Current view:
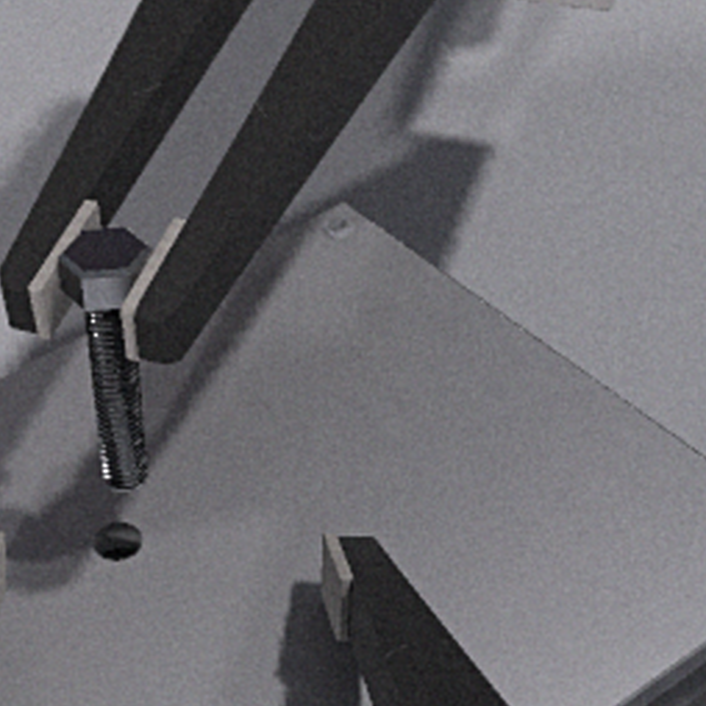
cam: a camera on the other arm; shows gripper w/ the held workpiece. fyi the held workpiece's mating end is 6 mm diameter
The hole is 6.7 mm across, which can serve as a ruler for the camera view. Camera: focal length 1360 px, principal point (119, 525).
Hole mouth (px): (117, 541)
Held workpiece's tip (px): (124, 477)
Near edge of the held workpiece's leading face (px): (127, 493)
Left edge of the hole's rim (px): (92, 544)
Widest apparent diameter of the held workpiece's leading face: 45 px
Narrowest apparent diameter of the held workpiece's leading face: 30 px
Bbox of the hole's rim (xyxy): [92, 522, 142, 560]
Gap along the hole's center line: 8.5 mm
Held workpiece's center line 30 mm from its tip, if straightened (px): (102, 298)
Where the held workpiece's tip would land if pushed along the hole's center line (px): (130, 520)

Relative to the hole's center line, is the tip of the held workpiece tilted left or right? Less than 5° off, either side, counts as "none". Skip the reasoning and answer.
none

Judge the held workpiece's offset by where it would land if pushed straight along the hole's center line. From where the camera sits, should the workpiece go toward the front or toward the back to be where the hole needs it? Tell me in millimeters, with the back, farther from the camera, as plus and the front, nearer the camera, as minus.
-3.4 mm

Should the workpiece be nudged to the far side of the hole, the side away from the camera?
No

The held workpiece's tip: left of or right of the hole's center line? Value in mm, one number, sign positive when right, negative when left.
2.0

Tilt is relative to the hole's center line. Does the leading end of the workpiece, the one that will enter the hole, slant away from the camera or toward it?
toward

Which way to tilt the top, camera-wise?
Toward the camera.
